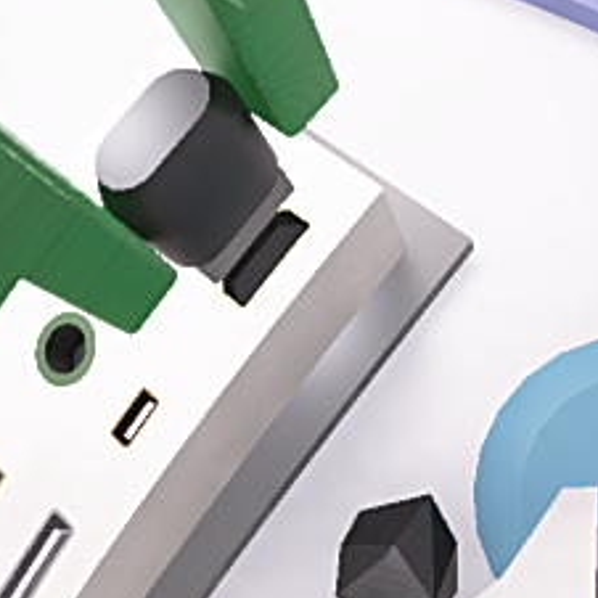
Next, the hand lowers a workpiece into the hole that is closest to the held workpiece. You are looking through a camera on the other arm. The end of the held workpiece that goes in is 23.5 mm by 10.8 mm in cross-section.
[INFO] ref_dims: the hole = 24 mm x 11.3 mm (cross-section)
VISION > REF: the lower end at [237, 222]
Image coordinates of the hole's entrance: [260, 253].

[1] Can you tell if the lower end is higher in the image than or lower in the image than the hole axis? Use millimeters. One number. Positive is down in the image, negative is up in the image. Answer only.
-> +2.7

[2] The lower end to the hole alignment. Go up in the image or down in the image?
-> up

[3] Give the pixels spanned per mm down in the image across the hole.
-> 4.3

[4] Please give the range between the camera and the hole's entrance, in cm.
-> 17.4 cm

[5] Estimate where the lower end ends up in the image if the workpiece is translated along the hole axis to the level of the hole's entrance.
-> [276, 264]

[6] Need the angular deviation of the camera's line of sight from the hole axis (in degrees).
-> 27.1°

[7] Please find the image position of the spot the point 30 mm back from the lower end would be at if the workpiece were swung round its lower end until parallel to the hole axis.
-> [174, 152]

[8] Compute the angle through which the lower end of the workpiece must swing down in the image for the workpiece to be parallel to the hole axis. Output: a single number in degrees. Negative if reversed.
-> 0.0

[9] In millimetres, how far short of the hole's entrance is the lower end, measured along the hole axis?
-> 25.4 mm

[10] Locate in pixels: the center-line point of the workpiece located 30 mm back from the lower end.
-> [174, 152]

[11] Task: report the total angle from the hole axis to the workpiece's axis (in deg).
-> 0.0°
